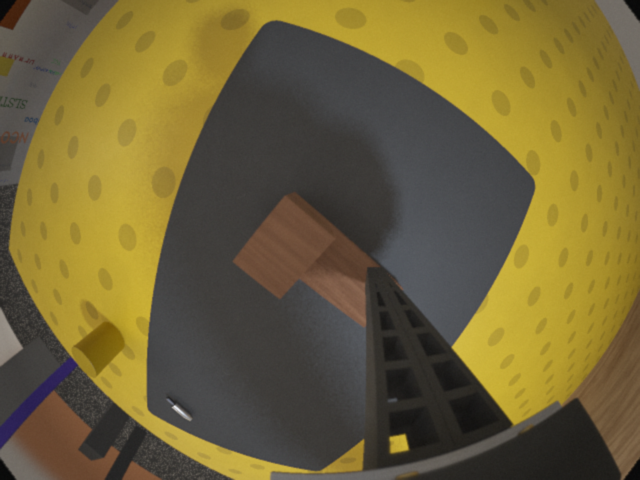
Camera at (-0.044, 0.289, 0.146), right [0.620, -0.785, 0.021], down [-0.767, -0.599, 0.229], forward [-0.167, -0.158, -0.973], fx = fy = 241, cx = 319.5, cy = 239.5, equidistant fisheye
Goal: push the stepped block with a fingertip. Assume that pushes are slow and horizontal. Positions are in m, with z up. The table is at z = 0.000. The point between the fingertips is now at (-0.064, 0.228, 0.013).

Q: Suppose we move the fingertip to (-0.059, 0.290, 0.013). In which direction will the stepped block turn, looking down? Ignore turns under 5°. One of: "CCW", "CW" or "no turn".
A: CCW

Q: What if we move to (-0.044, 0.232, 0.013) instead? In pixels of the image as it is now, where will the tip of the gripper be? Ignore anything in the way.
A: (390, 247)

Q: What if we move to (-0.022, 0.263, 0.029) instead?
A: (383, 183)

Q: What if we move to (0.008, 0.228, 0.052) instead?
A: (487, 187)

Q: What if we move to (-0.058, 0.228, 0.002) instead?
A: (375, 262)

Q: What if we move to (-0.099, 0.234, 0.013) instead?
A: (329, 311)
